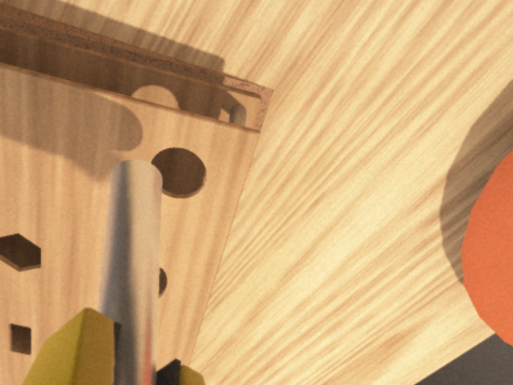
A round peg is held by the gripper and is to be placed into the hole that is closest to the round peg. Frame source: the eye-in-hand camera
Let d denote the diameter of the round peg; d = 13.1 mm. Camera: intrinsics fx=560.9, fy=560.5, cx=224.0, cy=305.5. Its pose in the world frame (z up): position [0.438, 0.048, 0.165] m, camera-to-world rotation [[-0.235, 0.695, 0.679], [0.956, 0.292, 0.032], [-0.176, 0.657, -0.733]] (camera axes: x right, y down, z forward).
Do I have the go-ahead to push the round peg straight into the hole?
Not yet. Swing the round peg's back end 10 deg to the left and 11 deg toward the viewer, pivoting on its tip. Move the round peg 10.2 mm to the right and 4.1 mm away from the viewer. Then slide it straight in.
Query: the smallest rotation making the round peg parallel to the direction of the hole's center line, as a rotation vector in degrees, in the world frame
[9, -12, 1]
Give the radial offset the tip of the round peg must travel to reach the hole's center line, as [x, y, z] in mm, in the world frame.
[5.0, 9.7, -1.1]
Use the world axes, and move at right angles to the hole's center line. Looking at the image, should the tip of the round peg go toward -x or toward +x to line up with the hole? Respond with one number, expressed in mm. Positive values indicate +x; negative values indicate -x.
5.0
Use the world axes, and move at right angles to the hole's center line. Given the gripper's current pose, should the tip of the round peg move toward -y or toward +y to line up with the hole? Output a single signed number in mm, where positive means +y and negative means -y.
9.7
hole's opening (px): [178, 173]
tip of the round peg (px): [136, 178]
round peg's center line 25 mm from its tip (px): [131, 256]
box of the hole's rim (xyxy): [149, 147, 206, 198]
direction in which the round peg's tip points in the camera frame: [-0.04, -0.84, 0.54]
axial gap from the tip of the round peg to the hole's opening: 15.4 mm
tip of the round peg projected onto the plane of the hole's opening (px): [146, 149]
